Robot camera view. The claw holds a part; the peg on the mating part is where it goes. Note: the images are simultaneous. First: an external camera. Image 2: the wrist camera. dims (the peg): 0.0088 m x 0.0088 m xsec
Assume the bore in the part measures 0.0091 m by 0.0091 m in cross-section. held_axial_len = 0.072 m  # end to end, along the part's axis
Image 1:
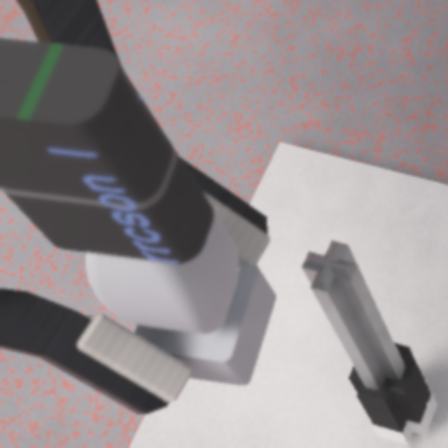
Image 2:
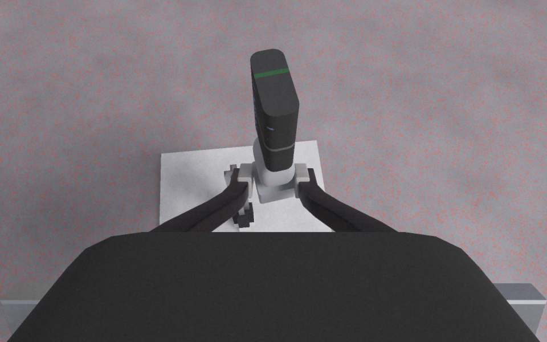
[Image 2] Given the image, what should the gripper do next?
Twist the part 8° clockwise, as seen from its upper end. Shift the part 17 mm left and 10 mm away from the camera. Then slide it straight on.
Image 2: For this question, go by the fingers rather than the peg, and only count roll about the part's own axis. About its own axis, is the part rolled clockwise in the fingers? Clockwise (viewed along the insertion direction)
No
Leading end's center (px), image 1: [217, 332]
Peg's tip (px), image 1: [328, 262]
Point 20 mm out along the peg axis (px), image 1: [299, 207]
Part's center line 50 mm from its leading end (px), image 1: [96, 178]
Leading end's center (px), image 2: [273, 184]
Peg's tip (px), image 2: [233, 172]
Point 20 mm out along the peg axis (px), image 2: [228, 152]
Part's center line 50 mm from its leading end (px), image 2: [273, 125]
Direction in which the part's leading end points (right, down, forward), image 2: [0.00, 0.40, 0.91]
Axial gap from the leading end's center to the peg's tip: 5 mm
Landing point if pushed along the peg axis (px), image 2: [273, 188]
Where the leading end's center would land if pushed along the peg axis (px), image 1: [227, 345]
